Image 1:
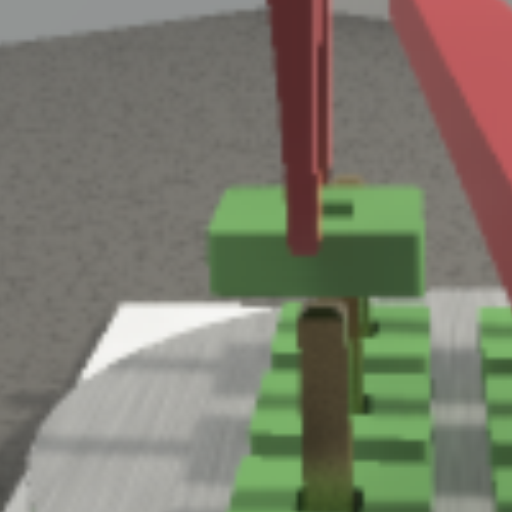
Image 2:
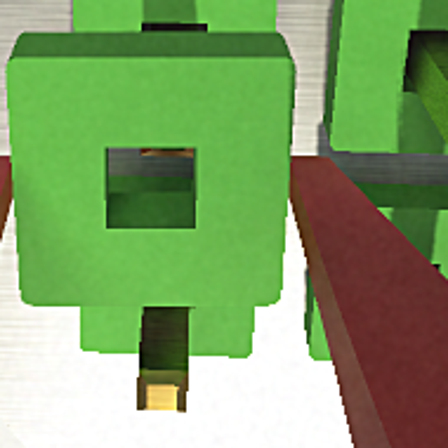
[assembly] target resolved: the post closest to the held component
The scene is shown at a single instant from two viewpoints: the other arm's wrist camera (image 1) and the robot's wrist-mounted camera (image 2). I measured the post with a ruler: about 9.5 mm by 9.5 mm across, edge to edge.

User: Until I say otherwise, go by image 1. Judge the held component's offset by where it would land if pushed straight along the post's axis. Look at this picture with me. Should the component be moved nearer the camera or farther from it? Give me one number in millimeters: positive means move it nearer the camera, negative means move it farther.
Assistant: -2.7 mm

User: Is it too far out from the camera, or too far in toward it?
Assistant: Too far in toward the camera, 2.7 mm.

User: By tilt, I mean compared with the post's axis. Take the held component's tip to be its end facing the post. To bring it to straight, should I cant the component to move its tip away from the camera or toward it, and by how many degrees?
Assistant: Tip away from the camera, 2°

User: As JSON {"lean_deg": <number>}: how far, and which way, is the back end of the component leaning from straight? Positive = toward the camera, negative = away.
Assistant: {"lean_deg": -2}
